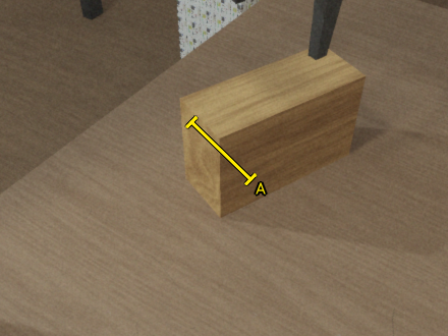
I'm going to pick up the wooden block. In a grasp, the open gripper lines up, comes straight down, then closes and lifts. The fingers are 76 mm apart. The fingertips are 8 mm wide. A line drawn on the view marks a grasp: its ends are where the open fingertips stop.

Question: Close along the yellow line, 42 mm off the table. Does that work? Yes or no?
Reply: Yes
